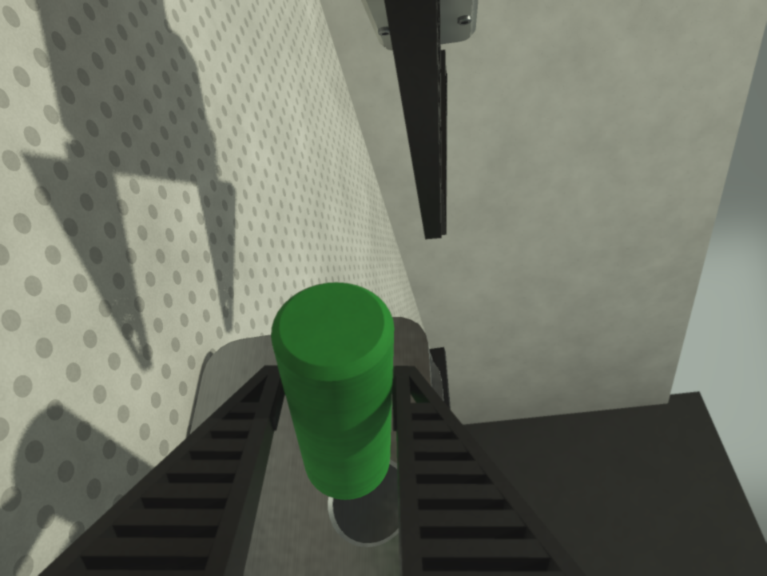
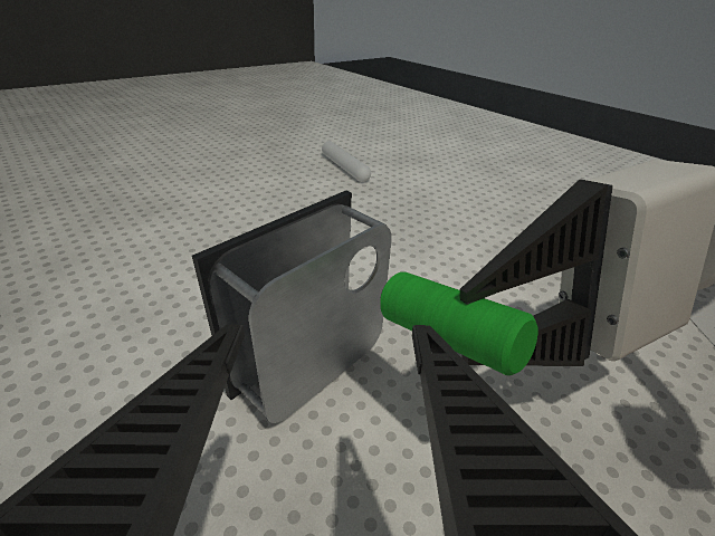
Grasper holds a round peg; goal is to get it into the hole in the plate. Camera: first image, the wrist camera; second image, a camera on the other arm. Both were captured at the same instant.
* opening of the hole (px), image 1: [369, 499]
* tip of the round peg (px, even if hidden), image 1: [347, 459]
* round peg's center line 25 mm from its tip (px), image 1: [343, 419]
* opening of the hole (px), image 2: [363, 269]
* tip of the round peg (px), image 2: [395, 295]
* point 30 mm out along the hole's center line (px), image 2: [407, 295]
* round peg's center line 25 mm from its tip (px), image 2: [435, 311]
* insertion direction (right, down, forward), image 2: [-0.74, -0.42, 0.53]
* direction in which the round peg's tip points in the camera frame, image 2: [-0.66, -0.24, 0.71]
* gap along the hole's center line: 26.0 mm
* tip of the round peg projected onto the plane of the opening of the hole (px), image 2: [357, 272]
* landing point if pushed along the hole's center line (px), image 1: [370, 483]
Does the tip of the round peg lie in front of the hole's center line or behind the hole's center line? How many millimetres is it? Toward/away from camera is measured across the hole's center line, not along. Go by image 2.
3.8 mm in front
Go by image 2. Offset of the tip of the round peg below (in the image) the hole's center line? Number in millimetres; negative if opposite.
3.1
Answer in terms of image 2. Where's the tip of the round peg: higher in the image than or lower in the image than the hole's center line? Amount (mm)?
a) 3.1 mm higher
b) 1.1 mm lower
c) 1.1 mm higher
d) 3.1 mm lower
d
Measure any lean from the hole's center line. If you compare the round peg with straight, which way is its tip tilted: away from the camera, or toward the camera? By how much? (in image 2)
Away from the camera, 14 degrees
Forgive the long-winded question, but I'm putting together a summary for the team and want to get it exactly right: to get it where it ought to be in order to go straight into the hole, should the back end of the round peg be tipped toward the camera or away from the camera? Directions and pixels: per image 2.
Away
